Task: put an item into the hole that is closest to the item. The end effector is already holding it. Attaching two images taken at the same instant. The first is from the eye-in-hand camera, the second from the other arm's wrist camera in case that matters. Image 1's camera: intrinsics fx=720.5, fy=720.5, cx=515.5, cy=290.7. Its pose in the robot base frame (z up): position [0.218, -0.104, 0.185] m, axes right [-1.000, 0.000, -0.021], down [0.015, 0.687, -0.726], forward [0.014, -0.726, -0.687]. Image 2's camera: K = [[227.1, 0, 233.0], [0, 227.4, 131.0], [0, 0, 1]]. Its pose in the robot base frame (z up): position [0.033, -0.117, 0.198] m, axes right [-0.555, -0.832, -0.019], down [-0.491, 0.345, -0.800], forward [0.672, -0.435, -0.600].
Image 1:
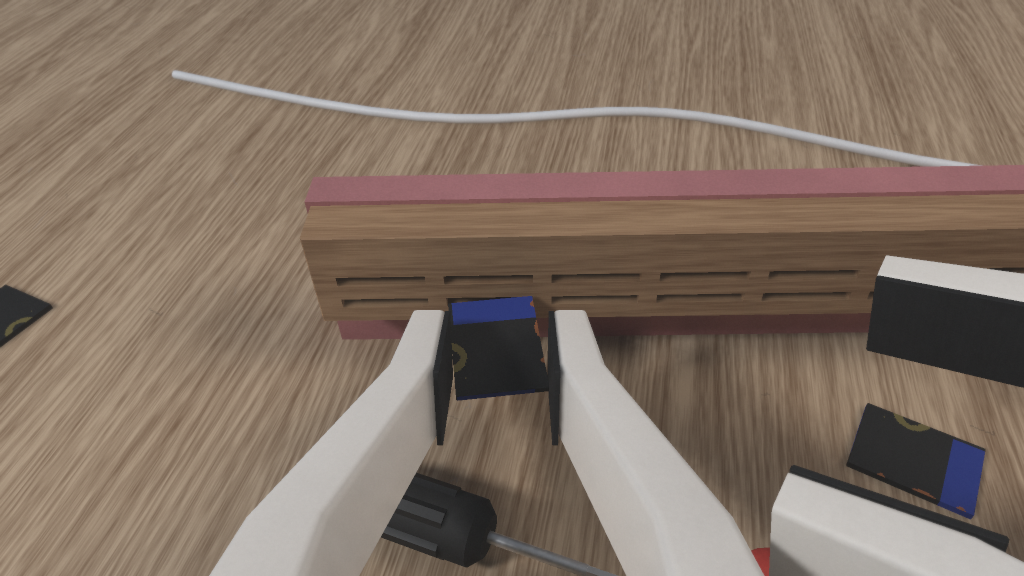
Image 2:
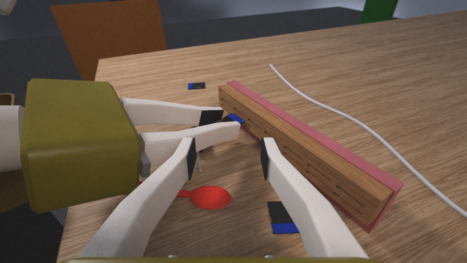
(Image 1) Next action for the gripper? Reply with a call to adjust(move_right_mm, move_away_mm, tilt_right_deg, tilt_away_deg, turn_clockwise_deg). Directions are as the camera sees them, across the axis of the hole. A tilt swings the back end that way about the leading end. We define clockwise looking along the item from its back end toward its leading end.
adjust(-0.1, 2.0, -7, -3, -1)
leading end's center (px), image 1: (490, 301)
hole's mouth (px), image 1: (489, 301)
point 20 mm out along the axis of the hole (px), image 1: (487, 353)
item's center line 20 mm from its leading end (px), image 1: (497, 357)
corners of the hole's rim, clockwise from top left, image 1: (446, 297), (533, 296), (533, 304), (446, 305)
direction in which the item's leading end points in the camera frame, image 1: [-0.13, -0.73, 0.67]
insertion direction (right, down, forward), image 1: [0.00, -0.69, 0.73]
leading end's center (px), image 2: (238, 117)
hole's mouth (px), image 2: (239, 118)
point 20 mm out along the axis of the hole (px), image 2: (225, 123)
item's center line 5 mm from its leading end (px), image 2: (235, 119)
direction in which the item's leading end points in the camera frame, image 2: [0.75, -0.46, 0.47]
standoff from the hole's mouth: 2.2 mm
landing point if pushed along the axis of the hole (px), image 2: (239, 116)
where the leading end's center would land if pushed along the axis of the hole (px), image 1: (490, 296)
